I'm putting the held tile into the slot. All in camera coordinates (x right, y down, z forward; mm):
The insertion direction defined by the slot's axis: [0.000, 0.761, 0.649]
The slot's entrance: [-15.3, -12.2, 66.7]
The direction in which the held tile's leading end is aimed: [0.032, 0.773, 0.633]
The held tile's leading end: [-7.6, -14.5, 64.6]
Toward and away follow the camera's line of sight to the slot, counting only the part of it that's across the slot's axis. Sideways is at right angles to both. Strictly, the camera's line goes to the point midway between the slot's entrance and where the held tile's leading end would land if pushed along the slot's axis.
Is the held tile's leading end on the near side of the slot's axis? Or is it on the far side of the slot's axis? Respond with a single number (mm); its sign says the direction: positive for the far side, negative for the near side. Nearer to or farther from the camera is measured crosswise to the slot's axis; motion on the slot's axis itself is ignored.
-1.6

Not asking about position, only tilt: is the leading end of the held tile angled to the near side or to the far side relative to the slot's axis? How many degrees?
1 degree to the near side

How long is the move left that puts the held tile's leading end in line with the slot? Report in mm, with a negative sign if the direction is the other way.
7.5

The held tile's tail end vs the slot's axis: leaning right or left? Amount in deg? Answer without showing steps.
2 degrees left
